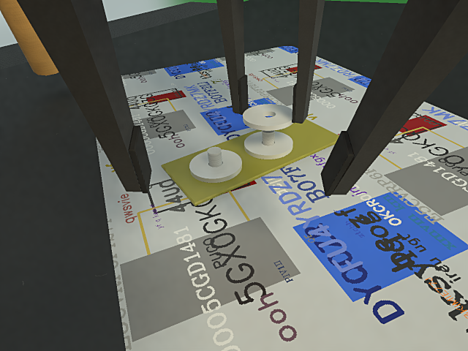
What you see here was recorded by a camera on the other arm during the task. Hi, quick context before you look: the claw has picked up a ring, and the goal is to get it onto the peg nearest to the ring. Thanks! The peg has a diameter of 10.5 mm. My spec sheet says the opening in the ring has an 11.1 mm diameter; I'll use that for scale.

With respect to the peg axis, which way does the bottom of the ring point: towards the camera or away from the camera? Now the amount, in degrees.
towards, 0.8 deg

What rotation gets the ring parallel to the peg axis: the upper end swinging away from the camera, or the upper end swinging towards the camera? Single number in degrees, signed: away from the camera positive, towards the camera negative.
-0.8

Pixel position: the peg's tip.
(268, 130)

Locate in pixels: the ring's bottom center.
(268, 119)

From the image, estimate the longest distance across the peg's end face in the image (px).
13 px

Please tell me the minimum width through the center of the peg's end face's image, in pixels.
6 px

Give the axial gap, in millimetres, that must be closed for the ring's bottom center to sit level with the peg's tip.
11.3 mm

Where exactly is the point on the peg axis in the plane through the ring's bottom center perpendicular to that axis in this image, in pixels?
(268, 117)

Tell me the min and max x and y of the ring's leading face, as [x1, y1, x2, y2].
[243, 108, 294, 130]

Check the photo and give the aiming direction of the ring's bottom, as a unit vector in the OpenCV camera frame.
[0.06, 0.82, 0.57]

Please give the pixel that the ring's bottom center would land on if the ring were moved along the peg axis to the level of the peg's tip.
(268, 131)

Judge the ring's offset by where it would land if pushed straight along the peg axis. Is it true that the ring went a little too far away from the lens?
No

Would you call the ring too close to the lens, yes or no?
Yes

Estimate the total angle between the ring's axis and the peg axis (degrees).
0.8 deg
